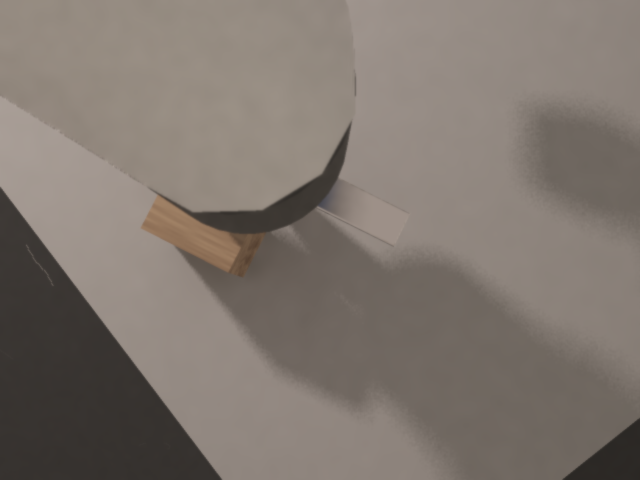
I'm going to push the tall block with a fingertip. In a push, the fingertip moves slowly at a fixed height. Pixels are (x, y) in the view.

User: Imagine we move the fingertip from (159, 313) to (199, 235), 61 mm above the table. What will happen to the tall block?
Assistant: It starts to tip over.
